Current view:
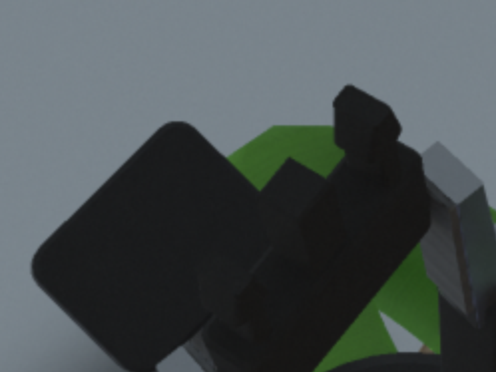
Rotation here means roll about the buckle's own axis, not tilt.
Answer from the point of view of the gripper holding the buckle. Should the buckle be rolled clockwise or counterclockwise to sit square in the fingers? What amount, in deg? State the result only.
Counterclockwise, 13 degrees
